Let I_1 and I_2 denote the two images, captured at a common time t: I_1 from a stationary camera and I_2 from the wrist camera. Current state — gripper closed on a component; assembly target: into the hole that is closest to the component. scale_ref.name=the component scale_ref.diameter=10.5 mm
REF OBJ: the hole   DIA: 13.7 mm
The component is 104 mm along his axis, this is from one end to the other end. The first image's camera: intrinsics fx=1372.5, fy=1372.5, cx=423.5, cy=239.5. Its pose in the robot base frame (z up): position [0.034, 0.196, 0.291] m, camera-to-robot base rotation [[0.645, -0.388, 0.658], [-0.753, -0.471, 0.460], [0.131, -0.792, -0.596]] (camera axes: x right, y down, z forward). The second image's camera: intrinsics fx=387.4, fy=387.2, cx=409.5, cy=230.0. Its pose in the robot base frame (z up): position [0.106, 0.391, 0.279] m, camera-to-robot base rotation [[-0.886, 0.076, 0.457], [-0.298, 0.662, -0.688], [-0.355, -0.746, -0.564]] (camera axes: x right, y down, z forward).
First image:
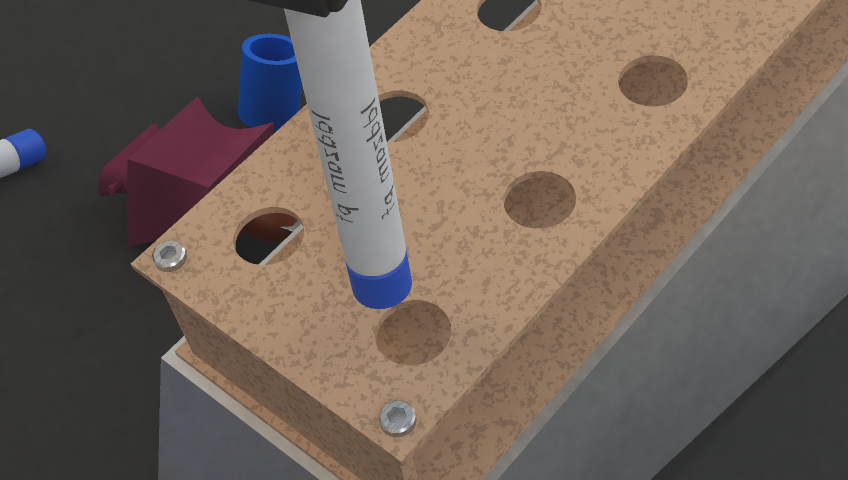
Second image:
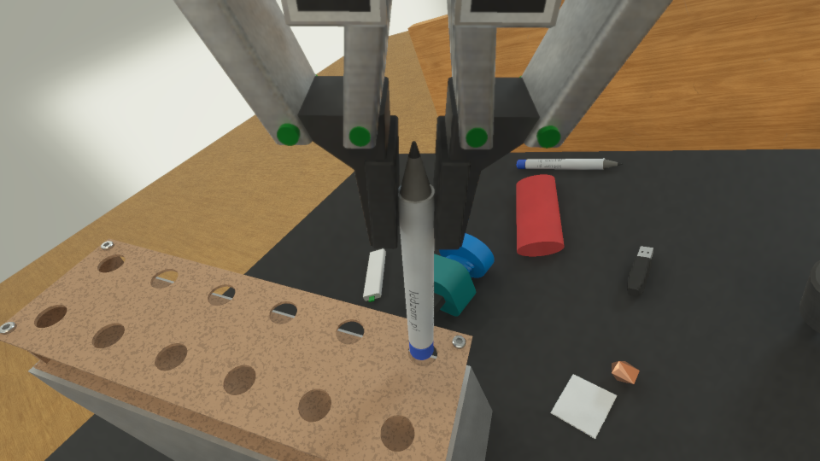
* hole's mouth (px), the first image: [412, 332]
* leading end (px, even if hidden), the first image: [382, 288]
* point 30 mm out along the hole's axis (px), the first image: [389, 231]
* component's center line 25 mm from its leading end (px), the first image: [362, 194]
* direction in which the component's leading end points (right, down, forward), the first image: [0.10, 0.62, 0.78]
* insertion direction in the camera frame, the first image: [0.12, 0.59, 0.80]
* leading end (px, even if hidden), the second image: [421, 350]
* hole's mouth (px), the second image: [422, 352]
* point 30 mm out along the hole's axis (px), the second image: [424, 315]
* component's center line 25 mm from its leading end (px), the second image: [420, 317]
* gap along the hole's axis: 10 mm
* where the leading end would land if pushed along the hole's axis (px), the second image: [421, 361]
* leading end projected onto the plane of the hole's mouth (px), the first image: [391, 320]
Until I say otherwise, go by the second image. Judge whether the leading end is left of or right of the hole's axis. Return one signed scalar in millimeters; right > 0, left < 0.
-1
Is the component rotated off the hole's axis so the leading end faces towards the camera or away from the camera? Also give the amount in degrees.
0.2 degrees away
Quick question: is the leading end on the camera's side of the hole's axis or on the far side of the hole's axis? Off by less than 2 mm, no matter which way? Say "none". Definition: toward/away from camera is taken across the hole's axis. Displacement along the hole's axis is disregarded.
camera's side
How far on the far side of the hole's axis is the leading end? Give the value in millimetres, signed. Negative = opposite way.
-5
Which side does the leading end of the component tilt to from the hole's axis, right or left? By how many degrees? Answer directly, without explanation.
2.3 degrees right
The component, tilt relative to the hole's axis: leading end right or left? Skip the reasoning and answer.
right
